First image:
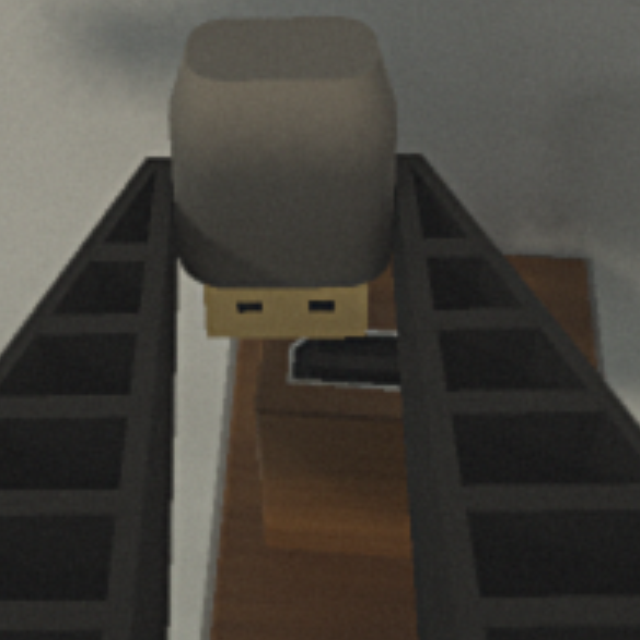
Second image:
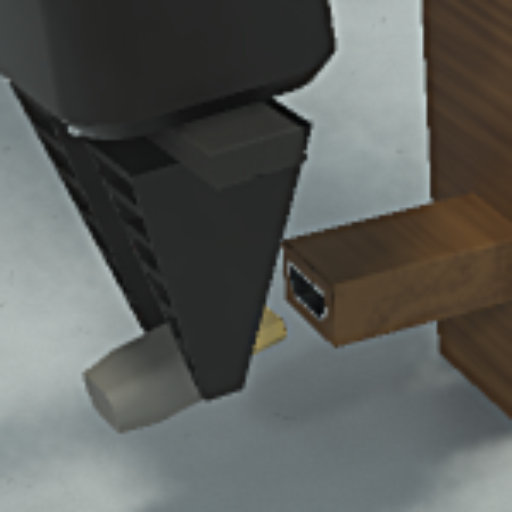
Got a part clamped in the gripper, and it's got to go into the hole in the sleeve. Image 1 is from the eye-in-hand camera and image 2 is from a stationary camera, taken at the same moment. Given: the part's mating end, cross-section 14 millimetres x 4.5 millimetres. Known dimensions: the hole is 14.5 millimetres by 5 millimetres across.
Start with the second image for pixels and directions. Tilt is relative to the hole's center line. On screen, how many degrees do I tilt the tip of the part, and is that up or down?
12°, down
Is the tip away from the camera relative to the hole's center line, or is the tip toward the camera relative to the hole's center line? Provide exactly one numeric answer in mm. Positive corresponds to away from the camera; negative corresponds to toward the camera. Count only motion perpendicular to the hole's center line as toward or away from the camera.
-7
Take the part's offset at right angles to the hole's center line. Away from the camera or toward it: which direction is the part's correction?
Away from the camera.
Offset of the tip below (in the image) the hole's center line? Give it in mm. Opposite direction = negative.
2
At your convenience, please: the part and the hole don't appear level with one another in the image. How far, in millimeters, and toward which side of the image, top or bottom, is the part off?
Toward the bottom, 2 mm
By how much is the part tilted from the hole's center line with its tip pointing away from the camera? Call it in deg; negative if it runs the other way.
-6
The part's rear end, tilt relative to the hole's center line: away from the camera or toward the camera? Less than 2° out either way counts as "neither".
away
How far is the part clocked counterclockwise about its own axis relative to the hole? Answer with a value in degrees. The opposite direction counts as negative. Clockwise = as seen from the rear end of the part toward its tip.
5
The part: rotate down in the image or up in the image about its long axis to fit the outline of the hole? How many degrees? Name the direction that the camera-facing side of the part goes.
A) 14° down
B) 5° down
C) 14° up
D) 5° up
B
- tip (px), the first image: (286, 319)
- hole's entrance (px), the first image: (370, 359)
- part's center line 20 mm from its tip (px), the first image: (283, 153)
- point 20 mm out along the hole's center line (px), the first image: (377, 251)
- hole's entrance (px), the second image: (307, 293)
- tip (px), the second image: (271, 317)
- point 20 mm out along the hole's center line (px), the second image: (195, 322)
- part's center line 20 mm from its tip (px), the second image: (162, 372)
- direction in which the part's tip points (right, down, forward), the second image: [0.84, -0.36, 0.40]
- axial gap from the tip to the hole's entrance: 10 mm
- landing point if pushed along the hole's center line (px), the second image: (325, 303)
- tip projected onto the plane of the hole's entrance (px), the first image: (287, 367)
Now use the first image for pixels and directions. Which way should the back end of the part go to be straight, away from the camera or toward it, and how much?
Toward the camera, 13 degrees.
